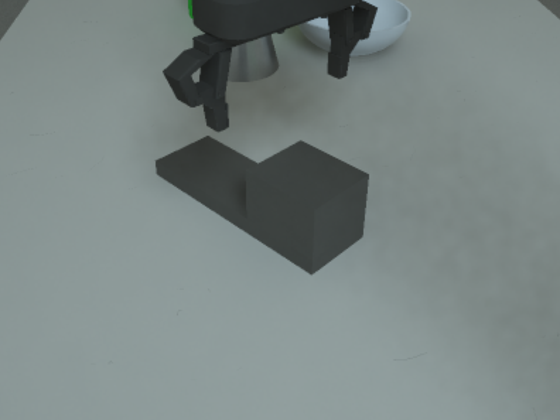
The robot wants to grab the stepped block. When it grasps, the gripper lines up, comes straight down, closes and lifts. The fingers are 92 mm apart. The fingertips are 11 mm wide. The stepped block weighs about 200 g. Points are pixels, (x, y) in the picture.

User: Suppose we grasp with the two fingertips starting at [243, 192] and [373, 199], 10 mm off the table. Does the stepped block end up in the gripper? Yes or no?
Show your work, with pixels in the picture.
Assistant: Way in: a finger hits the stepped block at [241, 194].
Answer: No
